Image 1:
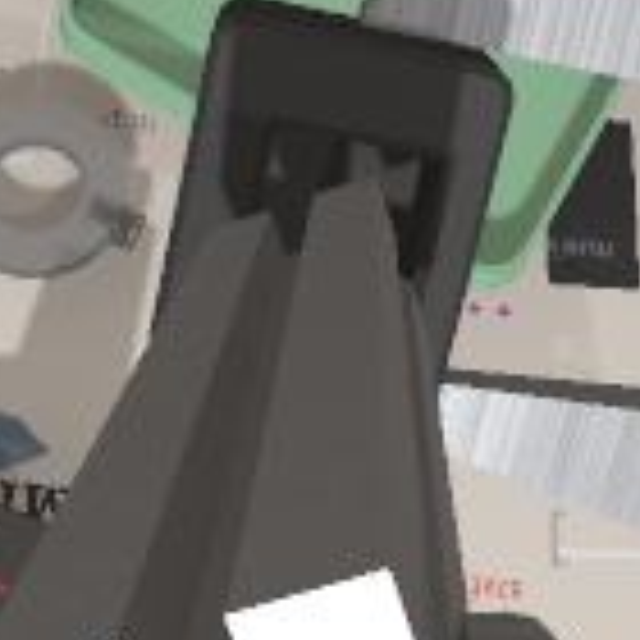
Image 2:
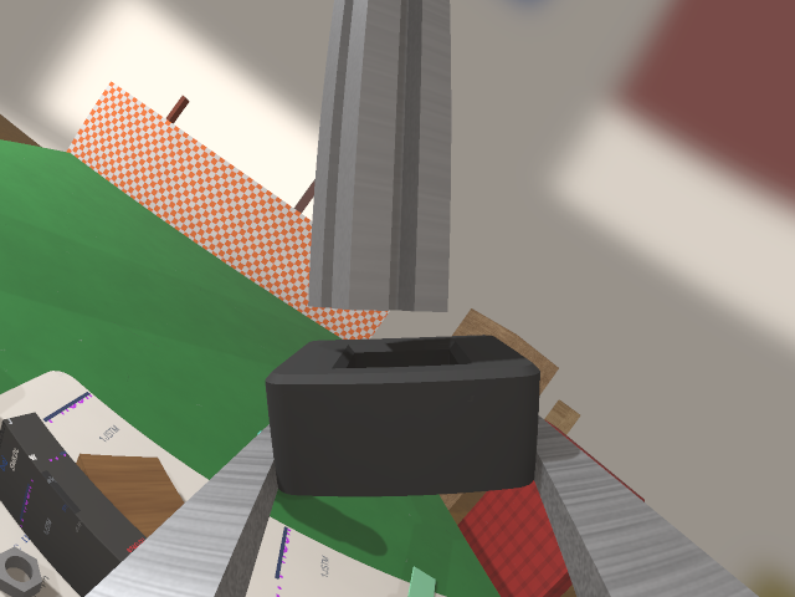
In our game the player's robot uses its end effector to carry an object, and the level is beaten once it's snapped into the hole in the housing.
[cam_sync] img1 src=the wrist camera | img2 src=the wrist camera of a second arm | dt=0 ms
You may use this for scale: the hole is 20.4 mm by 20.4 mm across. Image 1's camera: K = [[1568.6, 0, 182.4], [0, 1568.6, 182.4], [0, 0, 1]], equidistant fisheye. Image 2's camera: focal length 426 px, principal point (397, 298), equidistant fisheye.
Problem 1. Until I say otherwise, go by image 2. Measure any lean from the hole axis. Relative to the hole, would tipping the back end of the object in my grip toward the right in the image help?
No
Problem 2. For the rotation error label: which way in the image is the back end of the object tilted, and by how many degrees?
Right, 4.1°
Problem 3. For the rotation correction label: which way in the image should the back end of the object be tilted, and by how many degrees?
Left, 4.1°
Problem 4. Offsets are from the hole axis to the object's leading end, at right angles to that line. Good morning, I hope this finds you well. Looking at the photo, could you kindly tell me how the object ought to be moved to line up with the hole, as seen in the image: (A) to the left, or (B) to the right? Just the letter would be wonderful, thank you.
B
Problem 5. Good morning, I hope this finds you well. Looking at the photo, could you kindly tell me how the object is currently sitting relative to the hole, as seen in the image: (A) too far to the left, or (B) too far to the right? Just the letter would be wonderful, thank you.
A
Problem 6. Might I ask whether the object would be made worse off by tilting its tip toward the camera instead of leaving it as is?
Yes
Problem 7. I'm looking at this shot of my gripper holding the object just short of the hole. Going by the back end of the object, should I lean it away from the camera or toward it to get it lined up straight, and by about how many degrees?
Toward the camera, 3.9°
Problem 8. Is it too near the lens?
No
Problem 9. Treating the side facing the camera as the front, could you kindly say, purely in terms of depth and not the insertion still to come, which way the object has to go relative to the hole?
Toward the front
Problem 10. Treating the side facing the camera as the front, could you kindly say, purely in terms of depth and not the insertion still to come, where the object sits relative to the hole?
Behind it
